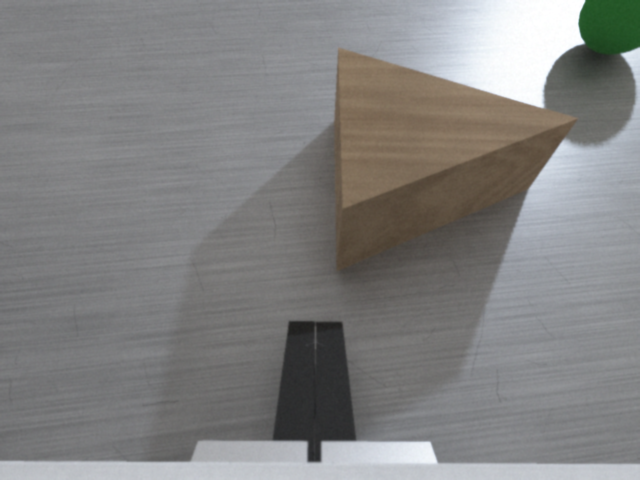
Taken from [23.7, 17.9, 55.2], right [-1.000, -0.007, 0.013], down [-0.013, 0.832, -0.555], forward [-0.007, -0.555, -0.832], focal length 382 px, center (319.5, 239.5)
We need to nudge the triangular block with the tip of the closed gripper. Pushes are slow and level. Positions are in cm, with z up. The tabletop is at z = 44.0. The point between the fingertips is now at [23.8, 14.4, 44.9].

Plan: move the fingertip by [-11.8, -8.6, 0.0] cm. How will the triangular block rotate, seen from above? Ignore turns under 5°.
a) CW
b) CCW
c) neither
c

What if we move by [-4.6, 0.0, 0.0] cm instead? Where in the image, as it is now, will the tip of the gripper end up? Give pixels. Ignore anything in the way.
[480, 344]
